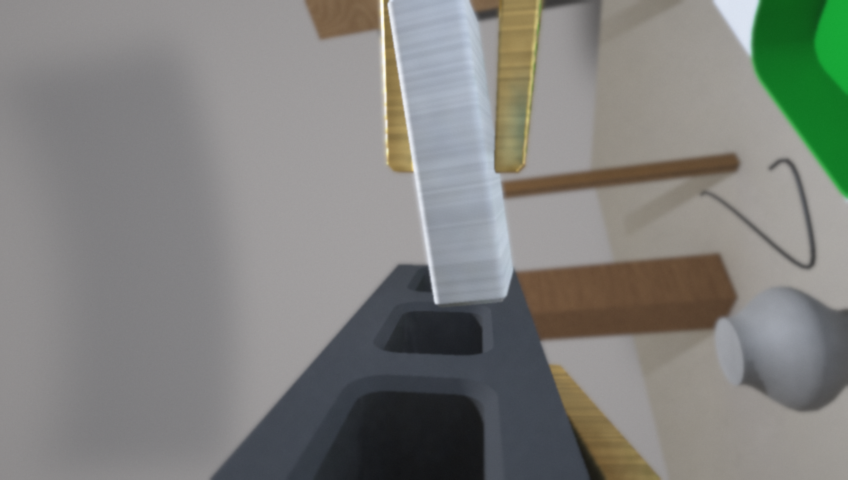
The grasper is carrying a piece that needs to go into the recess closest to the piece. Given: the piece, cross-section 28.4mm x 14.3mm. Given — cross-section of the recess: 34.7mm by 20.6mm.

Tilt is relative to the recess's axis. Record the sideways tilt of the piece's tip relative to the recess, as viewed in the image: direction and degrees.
Right, 9°

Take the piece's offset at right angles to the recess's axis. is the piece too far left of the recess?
no

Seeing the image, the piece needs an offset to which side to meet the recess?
The left

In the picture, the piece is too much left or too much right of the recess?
Too much right

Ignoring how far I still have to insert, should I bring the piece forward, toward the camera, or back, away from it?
I should bring it back.
